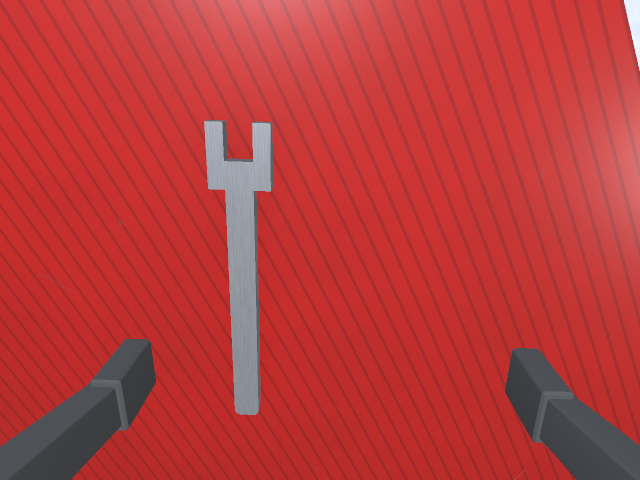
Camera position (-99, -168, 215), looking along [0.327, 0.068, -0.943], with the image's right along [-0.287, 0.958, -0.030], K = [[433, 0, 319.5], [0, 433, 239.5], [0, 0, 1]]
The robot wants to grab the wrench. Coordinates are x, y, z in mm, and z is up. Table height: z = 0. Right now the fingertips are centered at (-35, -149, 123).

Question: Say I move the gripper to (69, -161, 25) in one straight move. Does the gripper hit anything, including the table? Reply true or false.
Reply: false
